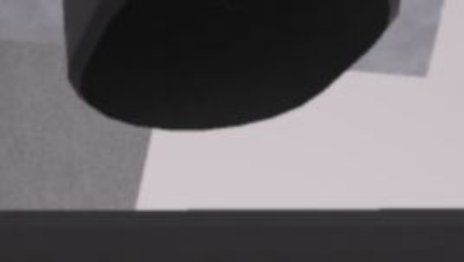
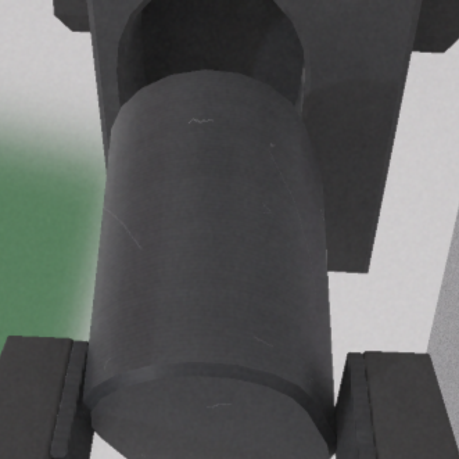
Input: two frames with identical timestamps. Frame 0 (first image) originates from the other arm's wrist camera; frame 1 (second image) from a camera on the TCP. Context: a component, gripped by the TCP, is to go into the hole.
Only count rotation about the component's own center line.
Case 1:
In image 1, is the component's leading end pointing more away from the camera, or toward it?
Toward
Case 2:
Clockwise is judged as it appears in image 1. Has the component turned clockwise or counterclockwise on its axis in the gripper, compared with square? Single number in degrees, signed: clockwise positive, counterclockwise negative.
21
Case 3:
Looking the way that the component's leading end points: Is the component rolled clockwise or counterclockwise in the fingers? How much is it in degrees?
21° counterclockwise
